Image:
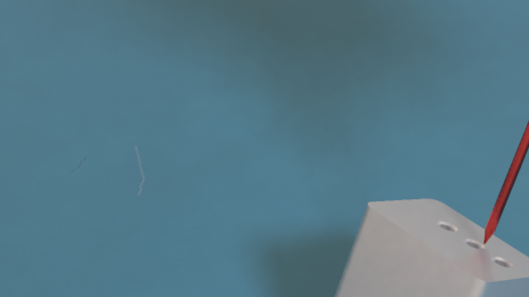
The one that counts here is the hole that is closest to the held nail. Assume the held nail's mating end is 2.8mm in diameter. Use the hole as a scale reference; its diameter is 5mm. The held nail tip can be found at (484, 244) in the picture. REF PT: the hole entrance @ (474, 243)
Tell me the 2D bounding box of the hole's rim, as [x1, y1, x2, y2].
[465, 239, 483, 248]

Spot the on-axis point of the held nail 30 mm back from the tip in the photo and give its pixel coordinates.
(524, 145)

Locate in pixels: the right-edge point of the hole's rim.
(483, 247)

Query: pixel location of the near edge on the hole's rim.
(473, 246)

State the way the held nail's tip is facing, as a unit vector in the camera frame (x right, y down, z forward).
[-0.35, 0.91, 0.22]

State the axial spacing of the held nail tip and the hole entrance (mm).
0.5 mm

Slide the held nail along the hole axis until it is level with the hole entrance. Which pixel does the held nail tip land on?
(483, 245)

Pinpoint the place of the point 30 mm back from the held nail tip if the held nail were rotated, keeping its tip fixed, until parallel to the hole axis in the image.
(521, 145)

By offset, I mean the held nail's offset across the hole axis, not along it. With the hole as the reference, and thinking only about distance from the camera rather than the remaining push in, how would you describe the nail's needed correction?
Closer to the camera

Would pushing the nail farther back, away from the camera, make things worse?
Yes

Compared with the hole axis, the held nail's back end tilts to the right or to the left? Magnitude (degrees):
Right, 1 degree

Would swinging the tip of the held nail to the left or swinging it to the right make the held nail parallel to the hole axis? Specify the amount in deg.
Right, 1 degree

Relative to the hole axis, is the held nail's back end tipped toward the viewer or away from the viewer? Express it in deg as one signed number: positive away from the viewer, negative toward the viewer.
3
